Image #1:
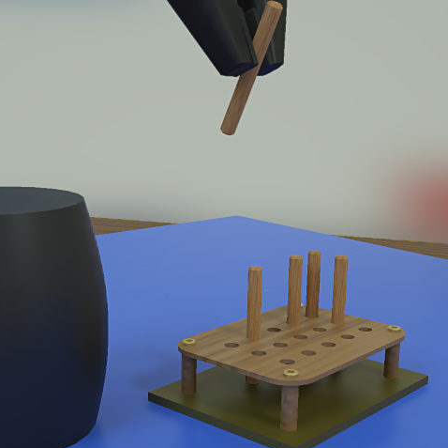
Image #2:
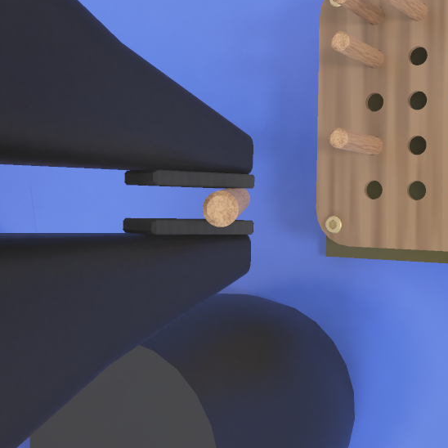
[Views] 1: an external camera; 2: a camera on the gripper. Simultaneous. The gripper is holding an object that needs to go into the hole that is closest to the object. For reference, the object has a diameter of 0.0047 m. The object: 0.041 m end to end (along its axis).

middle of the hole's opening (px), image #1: x=231, y=345
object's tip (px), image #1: x=226, y=132
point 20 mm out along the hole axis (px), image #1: x=232, y=286
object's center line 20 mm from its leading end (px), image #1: x=249, y=72
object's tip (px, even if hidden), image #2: x=237, y=198
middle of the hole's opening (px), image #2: x=373, y=189
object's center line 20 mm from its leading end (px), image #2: x=230, y=202
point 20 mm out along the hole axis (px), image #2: x=343, y=187
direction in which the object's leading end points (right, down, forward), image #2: [0.04, 0.02, 1.00]
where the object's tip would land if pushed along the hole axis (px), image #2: x=370, y=203
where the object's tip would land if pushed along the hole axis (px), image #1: x=223, y=347
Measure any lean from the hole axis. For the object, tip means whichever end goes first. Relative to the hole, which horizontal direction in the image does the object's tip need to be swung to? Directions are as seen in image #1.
Right
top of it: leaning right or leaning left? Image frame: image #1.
right
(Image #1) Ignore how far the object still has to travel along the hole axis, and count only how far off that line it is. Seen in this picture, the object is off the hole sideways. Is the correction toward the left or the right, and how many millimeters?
Toward the right, 2.8 mm
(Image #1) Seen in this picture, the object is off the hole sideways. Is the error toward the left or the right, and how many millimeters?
Toward the left, 2.8 mm
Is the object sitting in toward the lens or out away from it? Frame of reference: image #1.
in
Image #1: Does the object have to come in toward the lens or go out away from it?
out
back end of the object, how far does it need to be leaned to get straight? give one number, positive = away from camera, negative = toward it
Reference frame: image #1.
+20°
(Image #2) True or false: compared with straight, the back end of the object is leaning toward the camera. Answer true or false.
true
